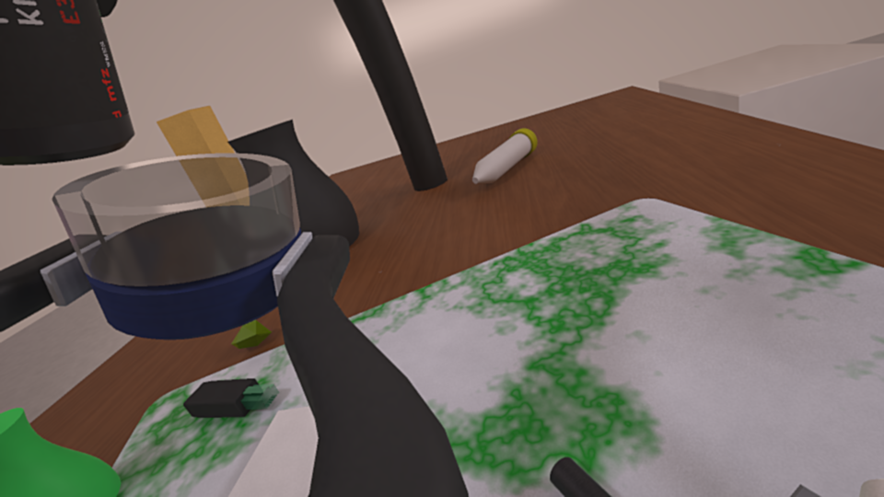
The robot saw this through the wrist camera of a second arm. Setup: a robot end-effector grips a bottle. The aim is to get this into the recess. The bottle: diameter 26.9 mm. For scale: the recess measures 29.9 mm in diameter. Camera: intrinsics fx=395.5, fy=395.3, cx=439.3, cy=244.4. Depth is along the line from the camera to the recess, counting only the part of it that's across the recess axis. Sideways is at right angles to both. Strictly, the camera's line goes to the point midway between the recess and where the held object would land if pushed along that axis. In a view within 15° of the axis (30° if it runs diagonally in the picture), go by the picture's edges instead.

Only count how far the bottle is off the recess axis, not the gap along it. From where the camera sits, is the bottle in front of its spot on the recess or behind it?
behind
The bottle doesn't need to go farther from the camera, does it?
No, it doesn't.
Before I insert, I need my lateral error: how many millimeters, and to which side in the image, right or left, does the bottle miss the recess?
17.8 mm, left
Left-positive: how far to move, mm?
-17.8 mm
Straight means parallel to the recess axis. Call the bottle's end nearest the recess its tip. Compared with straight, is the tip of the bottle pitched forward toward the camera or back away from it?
The tip is pitched back away from the camera.
